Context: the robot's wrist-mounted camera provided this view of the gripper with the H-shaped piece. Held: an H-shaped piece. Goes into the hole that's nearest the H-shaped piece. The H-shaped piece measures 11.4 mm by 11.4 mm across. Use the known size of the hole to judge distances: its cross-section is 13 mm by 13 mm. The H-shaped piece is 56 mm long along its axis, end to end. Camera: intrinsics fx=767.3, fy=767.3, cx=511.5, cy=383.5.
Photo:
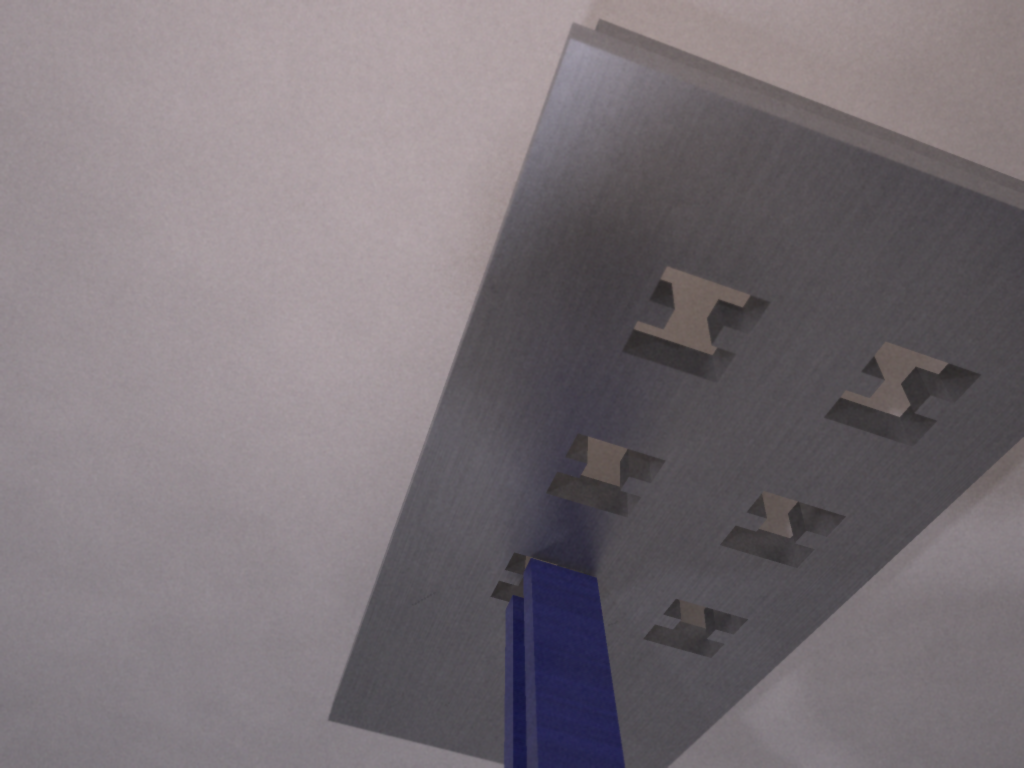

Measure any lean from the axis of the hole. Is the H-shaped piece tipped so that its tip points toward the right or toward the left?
Its tip points toward the left.
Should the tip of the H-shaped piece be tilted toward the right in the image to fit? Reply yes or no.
yes
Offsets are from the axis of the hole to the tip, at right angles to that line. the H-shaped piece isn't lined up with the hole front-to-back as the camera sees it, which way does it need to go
back, away from the camera
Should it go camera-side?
No.
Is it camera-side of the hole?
Yes.
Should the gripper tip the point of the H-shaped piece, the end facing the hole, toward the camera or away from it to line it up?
Toward the camera
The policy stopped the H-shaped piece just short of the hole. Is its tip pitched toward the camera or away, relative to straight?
Its tip is pitched away from the camera.
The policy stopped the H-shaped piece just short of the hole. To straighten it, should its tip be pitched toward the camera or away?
Its tip should be pitched toward the camera.
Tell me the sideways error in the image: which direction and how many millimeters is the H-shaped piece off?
Right, 2 mm
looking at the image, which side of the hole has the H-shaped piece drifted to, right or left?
right
